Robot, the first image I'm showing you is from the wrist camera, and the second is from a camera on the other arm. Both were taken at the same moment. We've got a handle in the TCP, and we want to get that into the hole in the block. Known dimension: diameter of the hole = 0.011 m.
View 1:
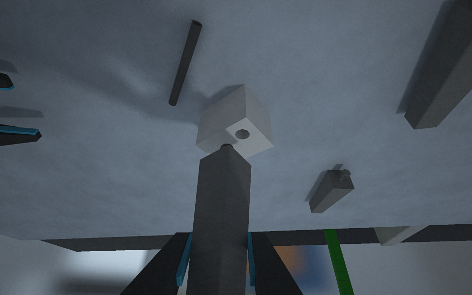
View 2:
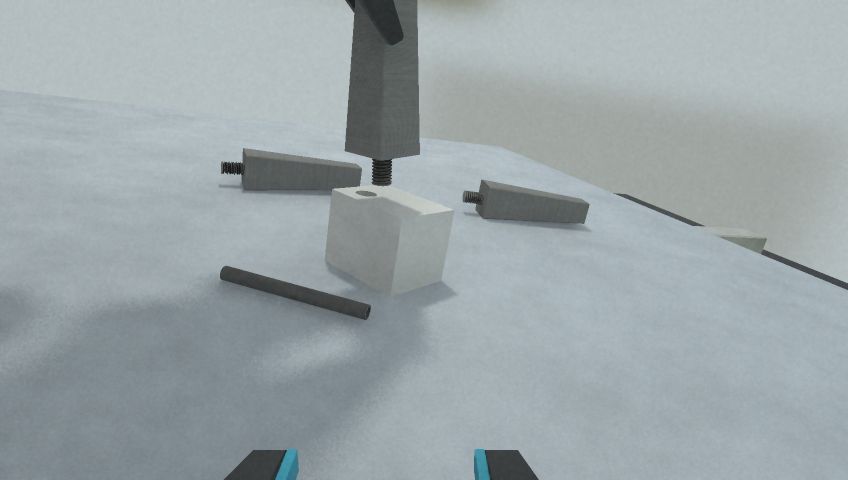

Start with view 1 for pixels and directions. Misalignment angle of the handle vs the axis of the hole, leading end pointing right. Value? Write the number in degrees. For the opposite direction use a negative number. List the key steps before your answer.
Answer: Leading end at (227, 147)
50 mm back along its center line: (222, 209)
If it were straight, that would be at (223, 213)
The difference has a component of 1.1 px left
At about 1.73 px/mm, that's 1.1 / 1.73 = 0.6 mm
Its back end leans asin(0.6 / 50) = 1° that way, so its leading end points right
Final answer: +1

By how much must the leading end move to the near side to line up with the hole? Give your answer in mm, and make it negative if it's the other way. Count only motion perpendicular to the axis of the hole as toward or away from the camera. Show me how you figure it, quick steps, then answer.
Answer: View 1: leading end at (227, 147), hole at (242, 134)
View 2: leading end at (381, 183), hole at (366, 193)
Let g be the gap along the axis, d the offset away from view 1's camera, and s the offset to the right in view 1
s ≈ -11.3 mm
In view 1 it looks 9.8 mm out along the axis: 0.73 g + 0.68 d + 0.03 s = 9.8
In view 2 it looks 6.8 mm across the axis (right is positive): 0.99 d - 0.1 s = 6.8
Solving: g = 8.6 mm, d = 5.7 mm
Final answer: +5.7

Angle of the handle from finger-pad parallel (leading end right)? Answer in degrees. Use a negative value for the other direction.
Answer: +1

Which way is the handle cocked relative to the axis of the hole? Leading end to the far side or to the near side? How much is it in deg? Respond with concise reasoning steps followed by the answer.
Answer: If it were straight, the handle would be seen about 51° from end-on
It's seen about 45° from end-on
Its back end leans 51 - 45 = 6° to the near side, so its leading end points to the far side
Final answer: Far side, 6 degrees

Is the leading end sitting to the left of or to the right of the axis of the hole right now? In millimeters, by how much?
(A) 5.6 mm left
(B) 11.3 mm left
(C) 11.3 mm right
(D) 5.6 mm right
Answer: B

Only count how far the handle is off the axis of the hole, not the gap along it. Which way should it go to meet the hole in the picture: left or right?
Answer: Right
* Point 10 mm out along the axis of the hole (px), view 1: (242, 144)
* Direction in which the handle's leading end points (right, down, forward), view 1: [0.02, -0.70, 0.71]
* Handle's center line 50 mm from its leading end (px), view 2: (384, 76)
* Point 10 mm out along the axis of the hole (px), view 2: (368, 174)
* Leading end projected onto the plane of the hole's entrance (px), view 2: (379, 200)
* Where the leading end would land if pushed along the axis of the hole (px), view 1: (227, 139)
